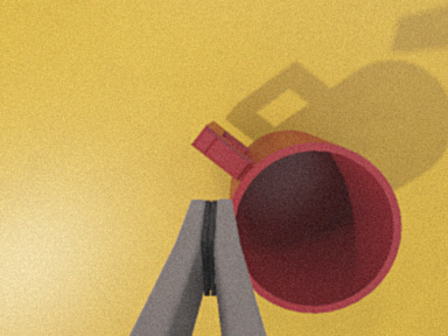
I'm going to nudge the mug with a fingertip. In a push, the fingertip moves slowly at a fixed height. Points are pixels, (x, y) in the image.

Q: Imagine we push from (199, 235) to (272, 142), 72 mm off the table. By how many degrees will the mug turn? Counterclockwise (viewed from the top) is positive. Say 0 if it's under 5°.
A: -38
